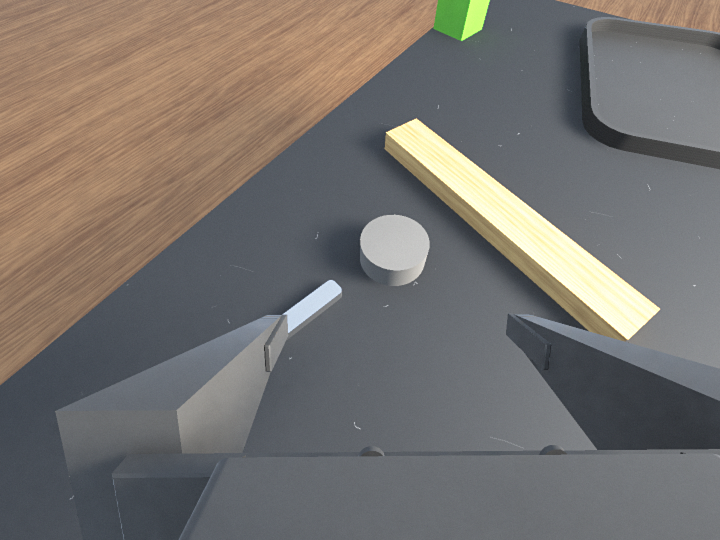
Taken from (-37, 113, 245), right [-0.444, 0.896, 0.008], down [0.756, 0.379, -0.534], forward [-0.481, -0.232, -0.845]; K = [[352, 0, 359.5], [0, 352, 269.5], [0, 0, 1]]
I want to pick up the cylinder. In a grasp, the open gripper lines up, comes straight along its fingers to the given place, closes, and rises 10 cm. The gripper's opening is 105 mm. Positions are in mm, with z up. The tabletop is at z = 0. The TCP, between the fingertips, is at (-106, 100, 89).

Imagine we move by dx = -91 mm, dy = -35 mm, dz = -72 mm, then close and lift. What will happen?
It's held firmly, and lifts cleanly.
